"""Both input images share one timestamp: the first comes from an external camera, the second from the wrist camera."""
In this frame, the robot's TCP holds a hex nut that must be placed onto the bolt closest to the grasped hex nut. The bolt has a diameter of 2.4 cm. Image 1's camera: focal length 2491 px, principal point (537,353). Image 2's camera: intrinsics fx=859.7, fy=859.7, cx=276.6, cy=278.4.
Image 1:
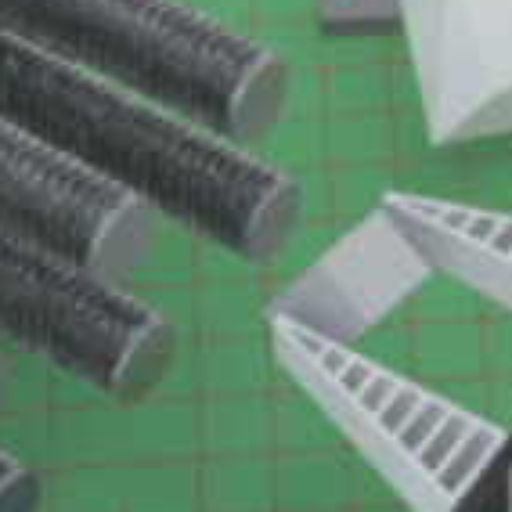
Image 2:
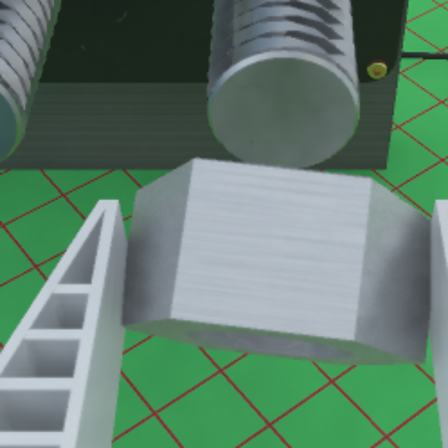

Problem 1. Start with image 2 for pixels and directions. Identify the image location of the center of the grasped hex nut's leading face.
(286,206)
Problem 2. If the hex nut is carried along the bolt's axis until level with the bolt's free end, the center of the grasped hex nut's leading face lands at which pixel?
(285,143)
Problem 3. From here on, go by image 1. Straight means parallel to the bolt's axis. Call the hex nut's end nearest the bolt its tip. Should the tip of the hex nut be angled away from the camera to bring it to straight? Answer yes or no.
yes
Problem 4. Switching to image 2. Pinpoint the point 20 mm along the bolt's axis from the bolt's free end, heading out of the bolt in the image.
(284,213)
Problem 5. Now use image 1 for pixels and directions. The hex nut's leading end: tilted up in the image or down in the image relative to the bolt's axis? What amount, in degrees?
up, 21.1°
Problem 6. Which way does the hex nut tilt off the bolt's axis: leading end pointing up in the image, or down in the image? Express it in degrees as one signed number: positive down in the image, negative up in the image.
-21.1
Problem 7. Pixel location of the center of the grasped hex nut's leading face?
(321,258)
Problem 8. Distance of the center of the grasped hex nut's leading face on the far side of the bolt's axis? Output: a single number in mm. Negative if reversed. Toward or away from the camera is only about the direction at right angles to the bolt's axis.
4.7
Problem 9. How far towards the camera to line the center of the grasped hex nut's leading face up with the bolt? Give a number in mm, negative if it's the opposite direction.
4.7
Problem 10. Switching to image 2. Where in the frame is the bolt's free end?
(283,117)
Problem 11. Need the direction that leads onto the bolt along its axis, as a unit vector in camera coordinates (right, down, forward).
[0.00, -0.77, 0.63]
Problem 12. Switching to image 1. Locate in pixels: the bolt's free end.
(275,222)
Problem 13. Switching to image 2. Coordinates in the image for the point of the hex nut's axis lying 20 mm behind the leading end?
(268,342)
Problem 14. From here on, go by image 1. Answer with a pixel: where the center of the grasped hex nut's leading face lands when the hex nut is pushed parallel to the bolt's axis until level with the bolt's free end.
(278,235)
